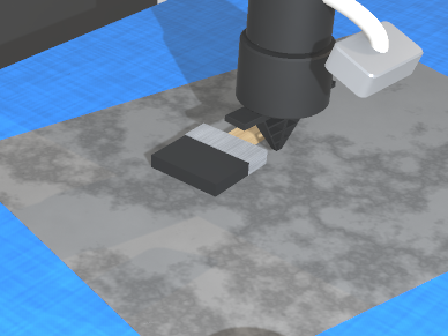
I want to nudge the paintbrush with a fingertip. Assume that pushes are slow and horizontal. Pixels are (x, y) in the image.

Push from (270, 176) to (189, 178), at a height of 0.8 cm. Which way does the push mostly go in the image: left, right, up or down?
left

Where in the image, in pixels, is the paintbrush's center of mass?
(231, 145)

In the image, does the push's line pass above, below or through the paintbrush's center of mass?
Below it

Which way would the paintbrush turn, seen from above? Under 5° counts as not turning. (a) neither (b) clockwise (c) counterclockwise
b
